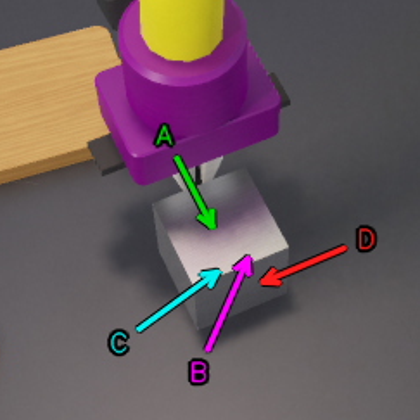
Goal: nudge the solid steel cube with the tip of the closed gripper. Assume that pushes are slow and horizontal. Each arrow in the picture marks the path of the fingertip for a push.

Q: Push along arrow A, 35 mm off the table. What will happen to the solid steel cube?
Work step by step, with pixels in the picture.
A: The push goes from (176, 157) to (212, 226).
In the picture, it goes mostly down.
The center of mass is at (221, 249). Projected to the push's height, it's at (220, 243).
The push's line passes through the center of mass.
Pushing down, through the center of mass, slides it with almost no turn.
Answer: It slides along with almost no turn.
